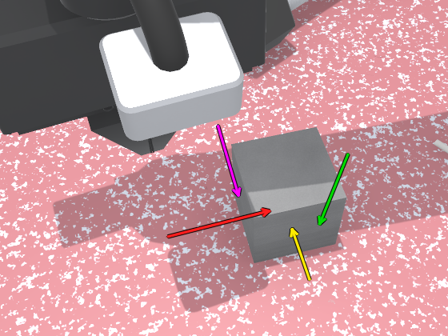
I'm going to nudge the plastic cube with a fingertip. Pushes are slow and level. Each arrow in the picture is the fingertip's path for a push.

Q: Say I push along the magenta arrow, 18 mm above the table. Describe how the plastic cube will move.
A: It slides, and turns counterclockwise by about 15° (seen from above).
